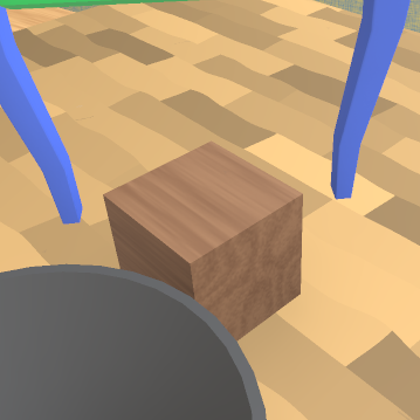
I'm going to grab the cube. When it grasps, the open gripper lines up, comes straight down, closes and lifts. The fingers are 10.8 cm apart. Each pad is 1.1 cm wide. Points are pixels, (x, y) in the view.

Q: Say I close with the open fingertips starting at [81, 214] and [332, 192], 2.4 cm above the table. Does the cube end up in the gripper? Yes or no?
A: No
